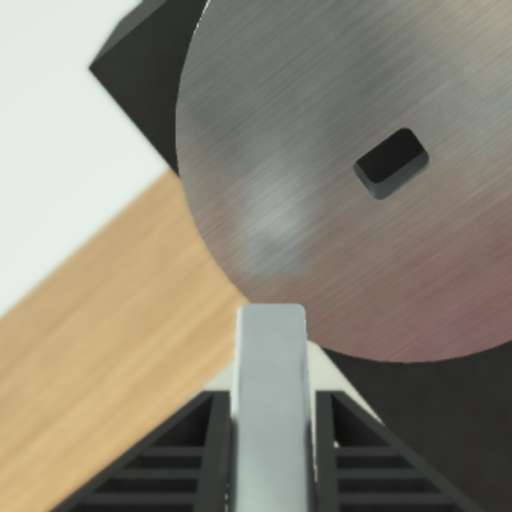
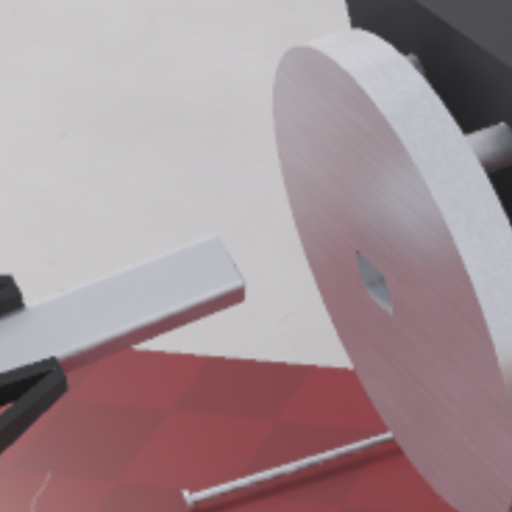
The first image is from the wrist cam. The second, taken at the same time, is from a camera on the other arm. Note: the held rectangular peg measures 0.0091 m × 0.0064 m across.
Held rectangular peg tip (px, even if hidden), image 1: [271, 324]
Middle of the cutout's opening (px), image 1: [392, 164]
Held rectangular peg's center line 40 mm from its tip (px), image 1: [271, 498]
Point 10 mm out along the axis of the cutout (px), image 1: [398, 188]
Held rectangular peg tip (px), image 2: [232, 266]
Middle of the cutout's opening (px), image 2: [374, 282]
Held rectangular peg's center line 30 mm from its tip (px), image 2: [26, 347]
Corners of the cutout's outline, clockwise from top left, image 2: [353, 246], [384, 275], [394, 319], [364, 289]
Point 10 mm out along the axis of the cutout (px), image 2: [306, 308]
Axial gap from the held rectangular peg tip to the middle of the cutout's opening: 11.7 mm
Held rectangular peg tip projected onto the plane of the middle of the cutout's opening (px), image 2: [307, 239]
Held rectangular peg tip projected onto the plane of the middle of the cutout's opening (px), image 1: [272, 289]
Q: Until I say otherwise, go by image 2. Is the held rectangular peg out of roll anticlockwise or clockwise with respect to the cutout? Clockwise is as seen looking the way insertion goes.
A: Clockwise
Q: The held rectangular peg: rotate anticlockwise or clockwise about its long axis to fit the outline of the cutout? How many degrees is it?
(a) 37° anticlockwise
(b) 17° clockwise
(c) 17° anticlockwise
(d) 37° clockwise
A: a
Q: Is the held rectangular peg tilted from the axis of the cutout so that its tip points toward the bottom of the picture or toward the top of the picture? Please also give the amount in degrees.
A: Up, 1°
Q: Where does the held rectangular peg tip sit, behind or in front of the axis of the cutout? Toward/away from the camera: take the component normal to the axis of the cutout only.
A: Behind
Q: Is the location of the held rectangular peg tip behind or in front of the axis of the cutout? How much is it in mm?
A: Behind, 22.9 mm
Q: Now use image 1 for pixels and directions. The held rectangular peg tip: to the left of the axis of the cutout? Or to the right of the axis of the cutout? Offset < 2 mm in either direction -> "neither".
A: Left
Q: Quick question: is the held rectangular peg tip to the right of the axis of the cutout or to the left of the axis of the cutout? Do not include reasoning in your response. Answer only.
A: Left
